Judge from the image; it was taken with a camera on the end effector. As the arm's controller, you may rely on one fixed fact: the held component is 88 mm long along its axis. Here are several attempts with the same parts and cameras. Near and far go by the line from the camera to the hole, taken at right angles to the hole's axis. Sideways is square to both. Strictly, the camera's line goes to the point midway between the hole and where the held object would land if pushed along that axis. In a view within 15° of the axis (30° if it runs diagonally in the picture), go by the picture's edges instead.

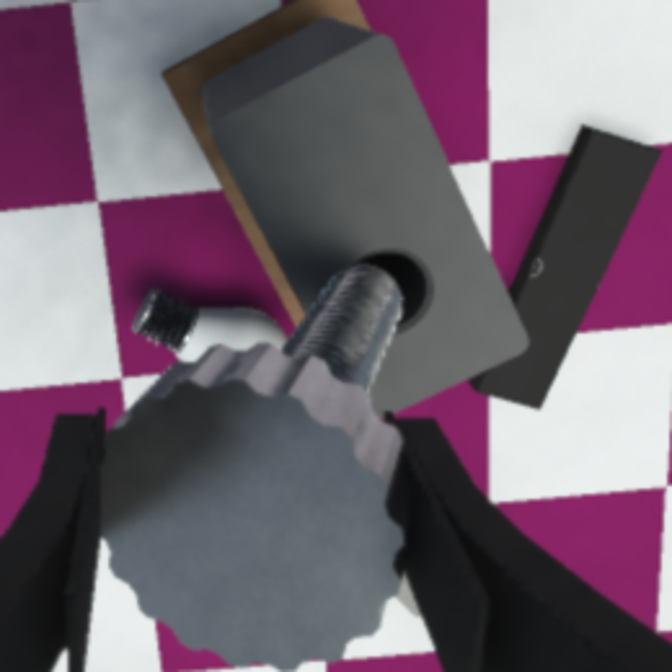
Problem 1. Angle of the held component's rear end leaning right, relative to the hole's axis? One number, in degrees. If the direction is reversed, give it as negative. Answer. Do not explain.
-17

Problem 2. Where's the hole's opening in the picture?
(387, 292)

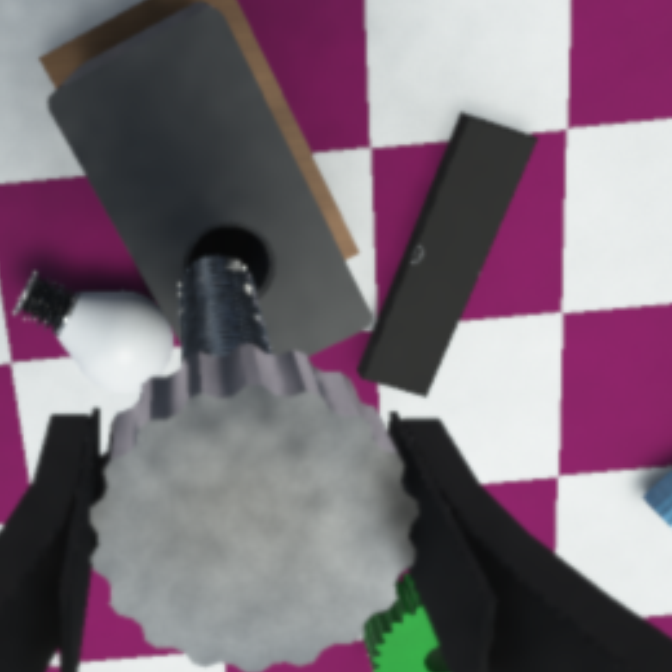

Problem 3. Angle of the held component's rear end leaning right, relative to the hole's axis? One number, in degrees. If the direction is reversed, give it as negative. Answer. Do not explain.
0

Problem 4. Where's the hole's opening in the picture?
(229, 266)

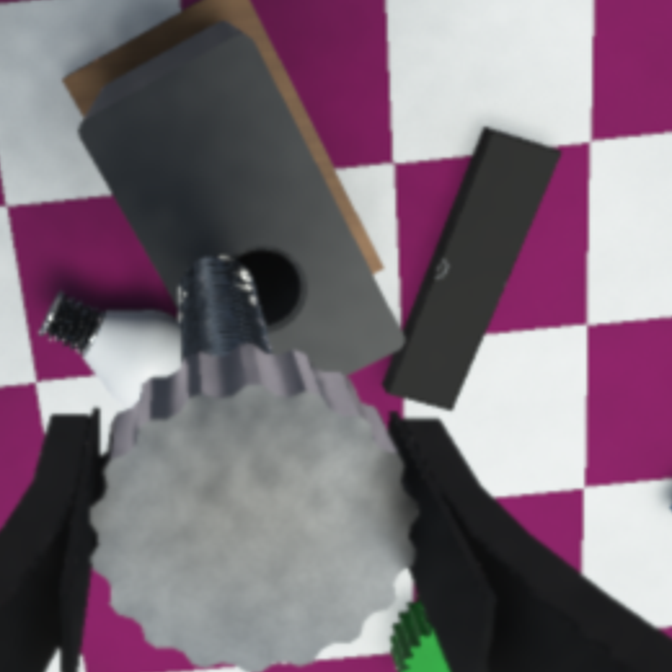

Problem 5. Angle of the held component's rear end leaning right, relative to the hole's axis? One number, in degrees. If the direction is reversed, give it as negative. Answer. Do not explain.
0

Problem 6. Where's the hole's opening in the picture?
(261, 290)

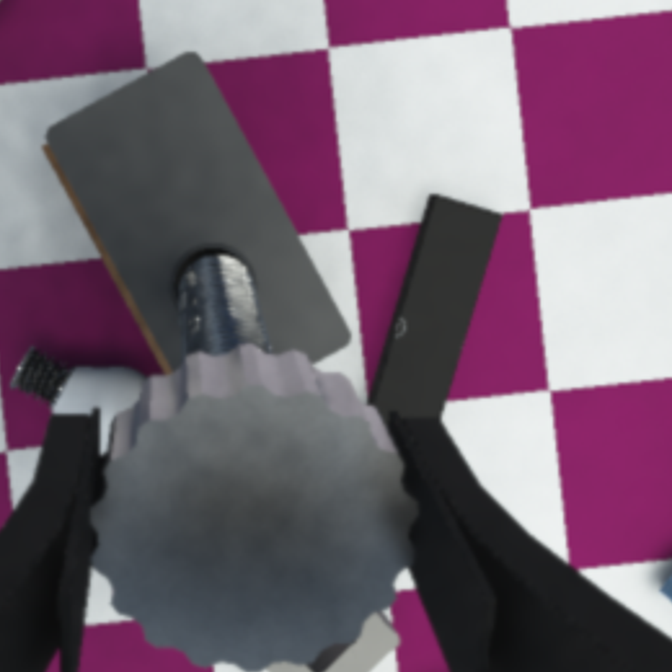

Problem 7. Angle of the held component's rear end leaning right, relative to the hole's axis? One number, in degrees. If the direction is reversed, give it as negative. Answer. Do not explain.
0

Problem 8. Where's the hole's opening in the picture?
(213, 286)

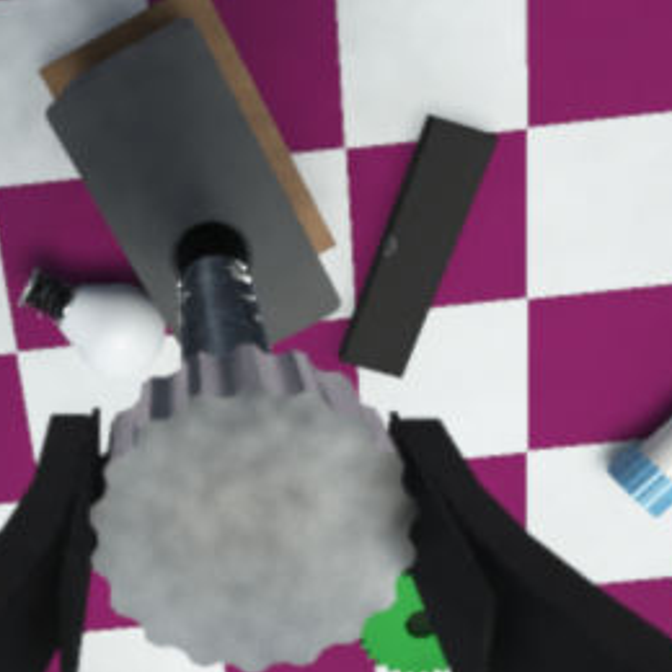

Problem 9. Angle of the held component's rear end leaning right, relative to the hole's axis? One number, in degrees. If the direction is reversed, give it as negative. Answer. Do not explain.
0

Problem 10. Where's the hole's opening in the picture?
(211, 257)

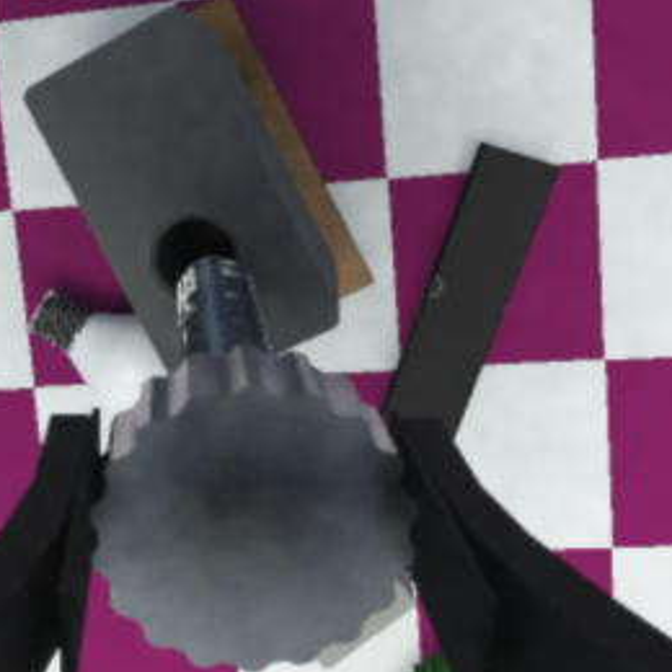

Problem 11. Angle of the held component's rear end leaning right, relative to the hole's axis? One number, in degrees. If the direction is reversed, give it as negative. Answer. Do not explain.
10

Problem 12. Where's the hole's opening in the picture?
(194, 258)

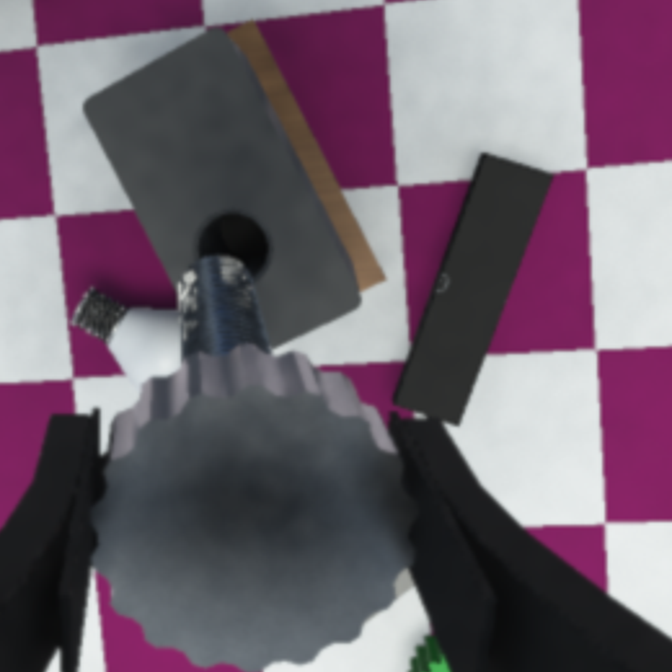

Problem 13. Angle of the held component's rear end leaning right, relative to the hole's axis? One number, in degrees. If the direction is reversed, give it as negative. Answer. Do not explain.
9

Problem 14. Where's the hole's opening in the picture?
(232, 249)

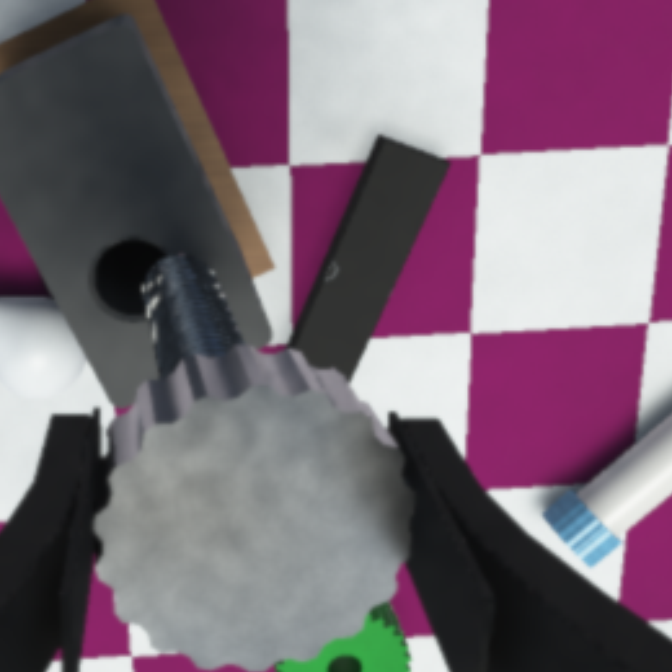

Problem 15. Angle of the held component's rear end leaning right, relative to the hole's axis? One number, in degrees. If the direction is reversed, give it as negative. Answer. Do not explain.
3

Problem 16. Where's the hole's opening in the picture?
(133, 279)
